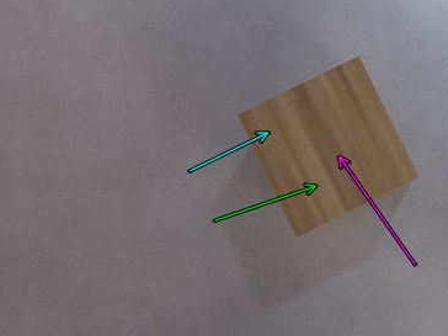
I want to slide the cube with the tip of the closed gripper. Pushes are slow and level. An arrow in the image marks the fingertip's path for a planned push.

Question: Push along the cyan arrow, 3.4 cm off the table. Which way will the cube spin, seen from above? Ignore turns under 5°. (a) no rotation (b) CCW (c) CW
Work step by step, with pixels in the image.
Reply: The push goes from (189, 171) to (267, 133).
In the image, it goes mostly right.
The center of mass is at (333, 150). Projected to the push's height, it's at (330, 147).
The push's line passes above the center of mass.
Pushing right, above the center of mass, turns it clockwise.
Answer: c
